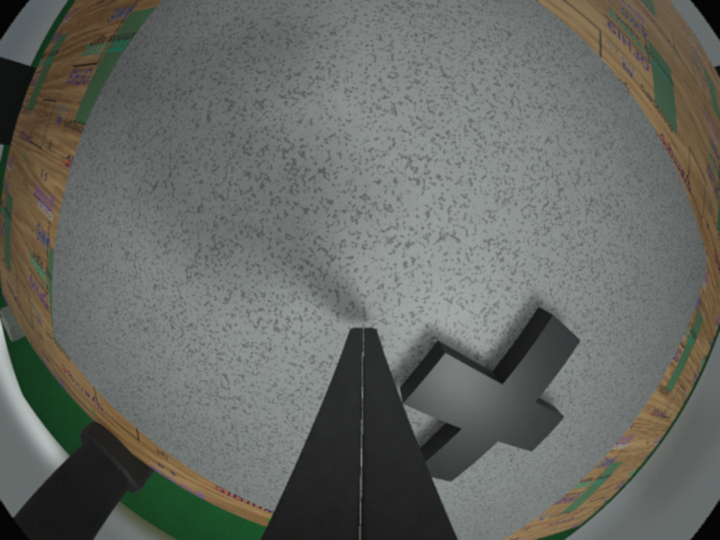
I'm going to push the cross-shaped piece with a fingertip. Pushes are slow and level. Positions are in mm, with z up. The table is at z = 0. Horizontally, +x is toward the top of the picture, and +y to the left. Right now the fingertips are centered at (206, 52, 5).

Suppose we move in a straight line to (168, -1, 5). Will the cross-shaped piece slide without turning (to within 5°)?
Yes

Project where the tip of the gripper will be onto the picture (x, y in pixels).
(471, 396)

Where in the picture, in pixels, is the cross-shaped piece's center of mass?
(495, 408)
